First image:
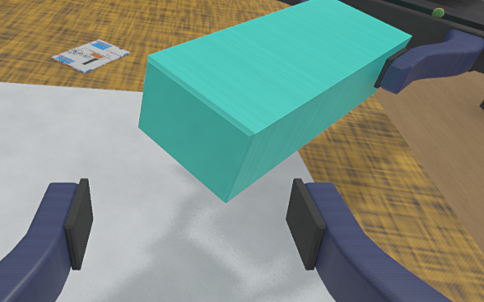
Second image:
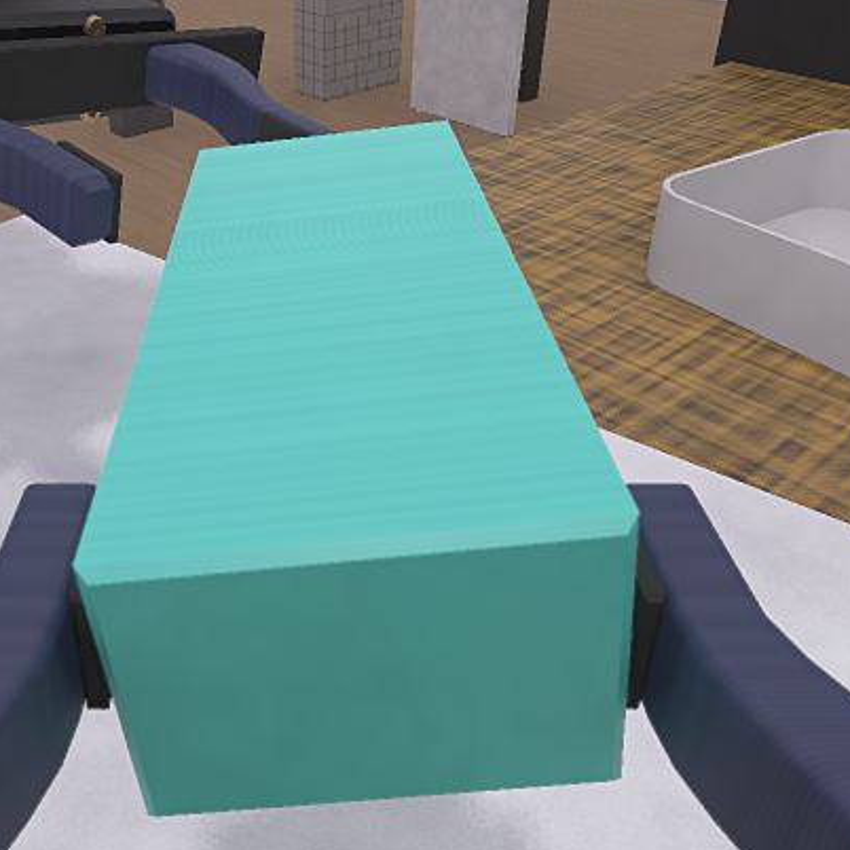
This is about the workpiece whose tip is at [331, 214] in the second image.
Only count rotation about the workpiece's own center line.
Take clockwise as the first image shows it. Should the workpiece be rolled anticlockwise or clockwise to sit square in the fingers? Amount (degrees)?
Anticlockwise, 7°
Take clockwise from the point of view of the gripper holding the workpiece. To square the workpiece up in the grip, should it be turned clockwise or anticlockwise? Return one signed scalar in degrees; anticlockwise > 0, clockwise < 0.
-7
